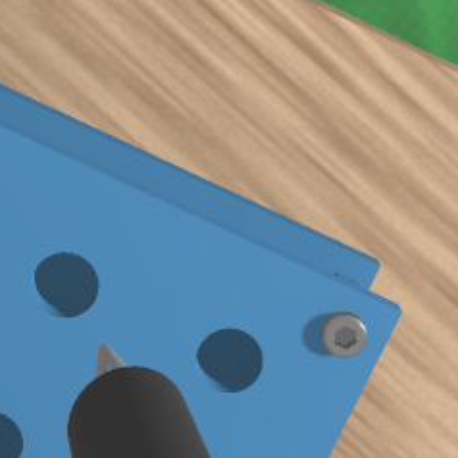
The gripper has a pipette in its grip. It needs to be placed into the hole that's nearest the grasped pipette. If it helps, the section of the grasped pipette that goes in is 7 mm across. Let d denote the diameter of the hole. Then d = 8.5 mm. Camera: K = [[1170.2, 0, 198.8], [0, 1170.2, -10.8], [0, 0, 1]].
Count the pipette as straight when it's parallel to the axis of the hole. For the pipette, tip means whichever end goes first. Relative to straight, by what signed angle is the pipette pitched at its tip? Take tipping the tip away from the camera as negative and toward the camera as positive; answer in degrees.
-3.8°
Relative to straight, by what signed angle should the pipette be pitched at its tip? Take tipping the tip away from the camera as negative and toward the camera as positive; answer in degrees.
+3.8°
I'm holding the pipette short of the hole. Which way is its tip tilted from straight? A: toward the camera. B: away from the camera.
B
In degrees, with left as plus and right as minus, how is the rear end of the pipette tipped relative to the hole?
-11.1°
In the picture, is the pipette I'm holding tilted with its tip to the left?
Yes
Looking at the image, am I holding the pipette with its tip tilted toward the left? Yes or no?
Yes
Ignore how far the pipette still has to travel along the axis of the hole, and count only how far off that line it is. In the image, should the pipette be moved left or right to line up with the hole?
Left
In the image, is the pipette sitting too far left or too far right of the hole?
Right
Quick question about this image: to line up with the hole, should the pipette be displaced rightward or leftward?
It should be displaced leftward.
